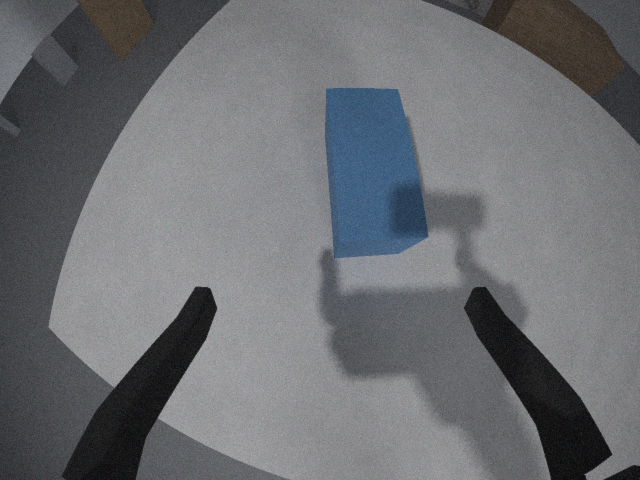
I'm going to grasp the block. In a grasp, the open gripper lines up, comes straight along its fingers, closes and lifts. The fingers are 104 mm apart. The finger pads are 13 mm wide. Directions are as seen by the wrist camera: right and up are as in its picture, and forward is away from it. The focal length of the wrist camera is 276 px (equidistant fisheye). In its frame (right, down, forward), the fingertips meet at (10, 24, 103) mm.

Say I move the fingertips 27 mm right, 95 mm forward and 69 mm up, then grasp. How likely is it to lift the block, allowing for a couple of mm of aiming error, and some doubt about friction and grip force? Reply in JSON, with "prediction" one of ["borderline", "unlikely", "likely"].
{"prediction": "likely"}
